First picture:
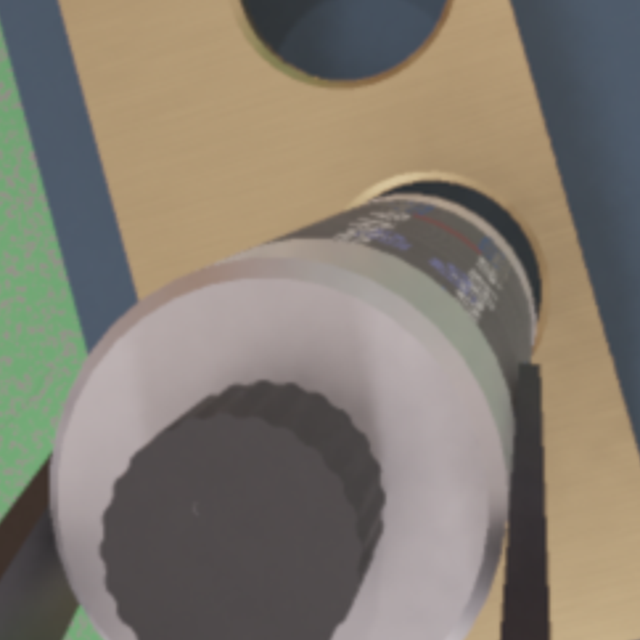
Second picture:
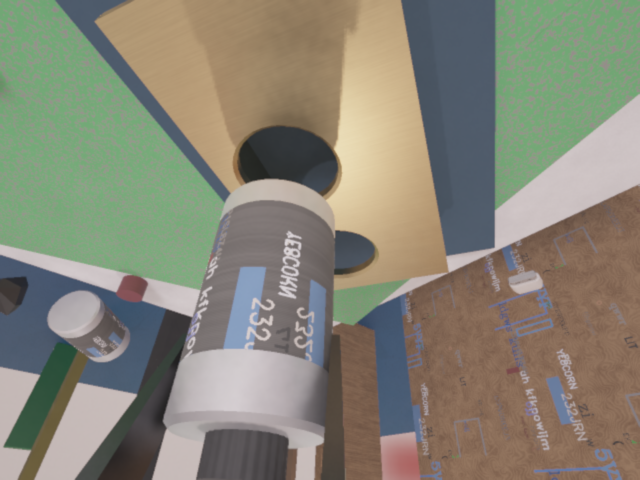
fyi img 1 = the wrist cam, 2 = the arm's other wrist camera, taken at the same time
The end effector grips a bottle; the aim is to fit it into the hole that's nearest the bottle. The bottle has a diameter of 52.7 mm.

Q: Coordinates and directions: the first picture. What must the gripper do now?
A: It's lined up and straight, so push it straight in.
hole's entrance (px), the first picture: (430, 292)
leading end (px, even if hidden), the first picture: (409, 320)
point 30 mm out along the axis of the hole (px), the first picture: (409, 317)
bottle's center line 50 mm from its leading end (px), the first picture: (356, 388)
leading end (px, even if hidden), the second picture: (280, 217)
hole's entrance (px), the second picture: (287, 172)
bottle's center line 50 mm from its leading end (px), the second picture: (266, 313)
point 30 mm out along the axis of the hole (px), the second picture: (281, 213)
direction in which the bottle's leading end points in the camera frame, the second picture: [0.04, -0.79, 0.61]
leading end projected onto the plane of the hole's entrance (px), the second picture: (286, 172)
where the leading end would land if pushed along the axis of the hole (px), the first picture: (432, 292)
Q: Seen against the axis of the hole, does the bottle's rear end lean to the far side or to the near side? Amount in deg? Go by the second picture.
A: 0.0 degrees
